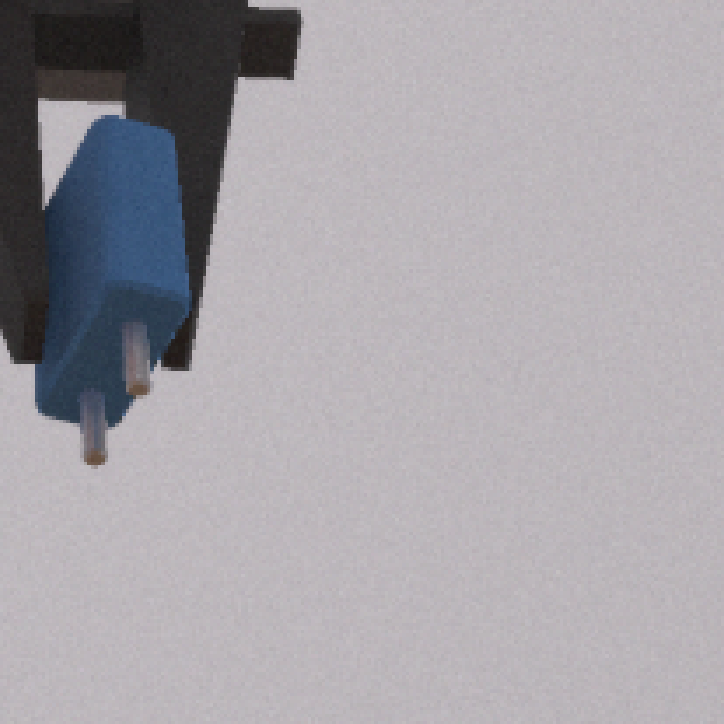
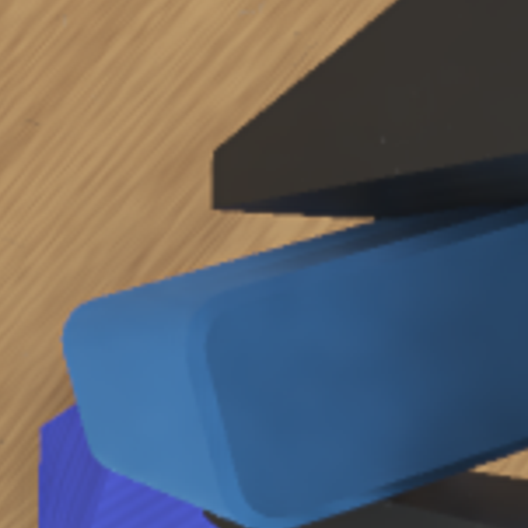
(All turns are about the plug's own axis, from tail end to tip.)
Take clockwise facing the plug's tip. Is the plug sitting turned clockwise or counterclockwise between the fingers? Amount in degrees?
17° clockwise
